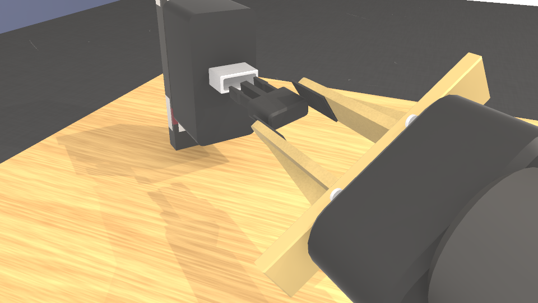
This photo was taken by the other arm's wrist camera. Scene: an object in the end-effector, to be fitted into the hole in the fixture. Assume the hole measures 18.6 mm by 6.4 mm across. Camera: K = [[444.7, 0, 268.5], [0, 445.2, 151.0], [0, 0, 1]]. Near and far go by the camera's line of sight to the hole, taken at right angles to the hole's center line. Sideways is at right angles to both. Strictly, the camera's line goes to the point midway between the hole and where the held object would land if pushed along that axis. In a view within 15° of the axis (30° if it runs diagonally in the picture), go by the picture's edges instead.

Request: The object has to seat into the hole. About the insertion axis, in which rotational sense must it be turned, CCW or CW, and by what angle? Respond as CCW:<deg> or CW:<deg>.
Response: CW:8

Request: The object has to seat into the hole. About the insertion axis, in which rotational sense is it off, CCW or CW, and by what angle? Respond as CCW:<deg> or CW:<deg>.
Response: CCW:8

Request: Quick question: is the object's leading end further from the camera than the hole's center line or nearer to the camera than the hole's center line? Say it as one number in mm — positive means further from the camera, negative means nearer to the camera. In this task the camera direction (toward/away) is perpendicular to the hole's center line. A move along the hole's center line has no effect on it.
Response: -2.3

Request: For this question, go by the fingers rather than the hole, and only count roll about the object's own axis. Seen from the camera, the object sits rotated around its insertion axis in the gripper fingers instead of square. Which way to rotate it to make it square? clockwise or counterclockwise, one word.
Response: counterclockwise

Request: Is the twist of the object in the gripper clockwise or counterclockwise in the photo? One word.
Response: clockwise

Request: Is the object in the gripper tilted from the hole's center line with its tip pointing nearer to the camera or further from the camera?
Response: Nearer

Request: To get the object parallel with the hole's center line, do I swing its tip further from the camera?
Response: Yes

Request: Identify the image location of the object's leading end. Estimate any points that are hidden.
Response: (243, 86)

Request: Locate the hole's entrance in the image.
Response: (240, 81)

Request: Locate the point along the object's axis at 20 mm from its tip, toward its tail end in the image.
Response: (267, 101)

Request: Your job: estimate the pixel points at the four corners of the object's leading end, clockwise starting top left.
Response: (228, 86), (256, 76), (257, 86), (230, 97)

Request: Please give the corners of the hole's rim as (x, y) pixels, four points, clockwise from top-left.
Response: (223, 78), (256, 73), (256, 84), (223, 91)

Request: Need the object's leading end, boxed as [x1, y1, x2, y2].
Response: [228, 76, 257, 97]

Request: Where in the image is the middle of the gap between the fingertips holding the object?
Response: (280, 108)

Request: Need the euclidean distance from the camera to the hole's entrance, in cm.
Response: 22.8 cm

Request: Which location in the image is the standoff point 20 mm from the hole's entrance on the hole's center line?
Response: (259, 95)

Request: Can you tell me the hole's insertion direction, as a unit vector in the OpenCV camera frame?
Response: [-0.51, -0.43, 0.74]

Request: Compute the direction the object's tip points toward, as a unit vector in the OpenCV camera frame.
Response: [-0.59, -0.44, 0.68]

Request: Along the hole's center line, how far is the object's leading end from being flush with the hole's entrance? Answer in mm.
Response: 8.0 mm

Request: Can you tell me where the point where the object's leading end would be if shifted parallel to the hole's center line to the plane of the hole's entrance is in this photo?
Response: (235, 81)

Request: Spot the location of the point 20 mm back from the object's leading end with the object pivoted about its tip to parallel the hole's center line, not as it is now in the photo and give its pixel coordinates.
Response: (263, 100)
